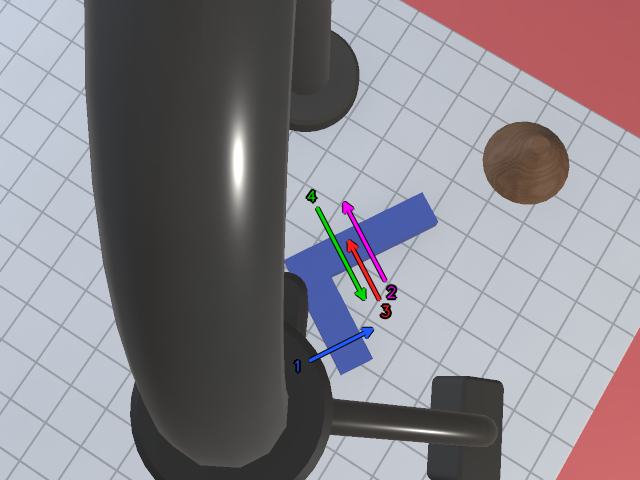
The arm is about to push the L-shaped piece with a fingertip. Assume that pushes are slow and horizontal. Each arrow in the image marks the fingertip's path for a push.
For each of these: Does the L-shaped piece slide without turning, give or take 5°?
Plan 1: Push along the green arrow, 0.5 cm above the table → Yes
